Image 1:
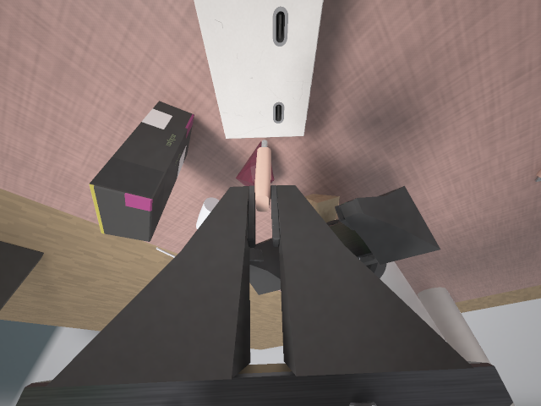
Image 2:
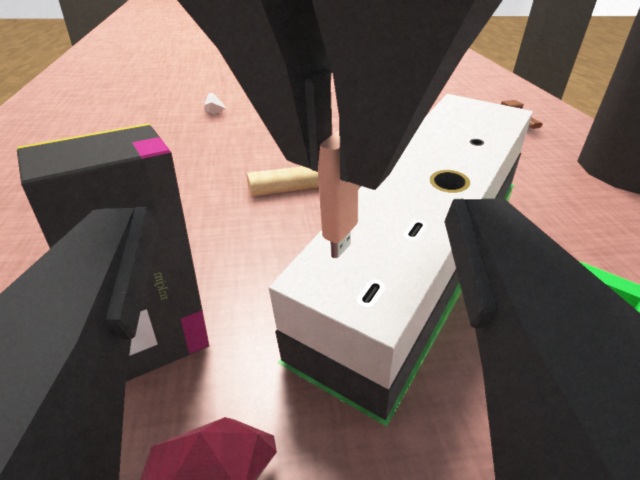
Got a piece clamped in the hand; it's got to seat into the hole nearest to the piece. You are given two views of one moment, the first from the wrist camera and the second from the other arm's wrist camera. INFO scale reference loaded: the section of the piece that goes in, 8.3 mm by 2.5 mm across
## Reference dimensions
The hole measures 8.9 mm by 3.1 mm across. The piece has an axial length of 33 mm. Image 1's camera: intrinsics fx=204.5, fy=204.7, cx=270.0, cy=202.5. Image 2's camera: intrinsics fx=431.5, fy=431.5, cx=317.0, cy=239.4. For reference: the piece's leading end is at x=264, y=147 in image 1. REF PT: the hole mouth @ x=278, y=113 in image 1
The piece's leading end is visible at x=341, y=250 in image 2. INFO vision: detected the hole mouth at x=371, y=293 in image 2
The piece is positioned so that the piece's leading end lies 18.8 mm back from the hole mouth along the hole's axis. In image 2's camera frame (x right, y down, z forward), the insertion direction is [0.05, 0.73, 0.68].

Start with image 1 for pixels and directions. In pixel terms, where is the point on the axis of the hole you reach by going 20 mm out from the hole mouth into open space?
x=281, y=139
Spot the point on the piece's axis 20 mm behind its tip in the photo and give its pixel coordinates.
x=263, y=178
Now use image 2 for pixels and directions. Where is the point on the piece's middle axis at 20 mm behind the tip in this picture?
x=339, y=187
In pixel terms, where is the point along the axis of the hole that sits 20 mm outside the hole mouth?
x=373, y=245
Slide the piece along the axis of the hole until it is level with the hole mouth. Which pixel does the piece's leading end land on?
x=342, y=294
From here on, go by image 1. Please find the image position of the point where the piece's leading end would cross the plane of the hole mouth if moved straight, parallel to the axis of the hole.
x=264, y=122
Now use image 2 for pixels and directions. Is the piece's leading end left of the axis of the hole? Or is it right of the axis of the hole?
left
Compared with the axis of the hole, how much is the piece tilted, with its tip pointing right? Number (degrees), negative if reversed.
1
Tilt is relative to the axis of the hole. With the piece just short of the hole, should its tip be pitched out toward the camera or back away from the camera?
Back away from the camera
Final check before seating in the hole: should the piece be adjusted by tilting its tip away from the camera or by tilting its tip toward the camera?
It should be adjusted by tilting its tip 4° away from the camera.
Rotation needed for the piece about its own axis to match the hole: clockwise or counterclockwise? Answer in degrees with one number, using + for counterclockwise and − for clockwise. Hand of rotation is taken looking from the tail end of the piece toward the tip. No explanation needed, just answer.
1
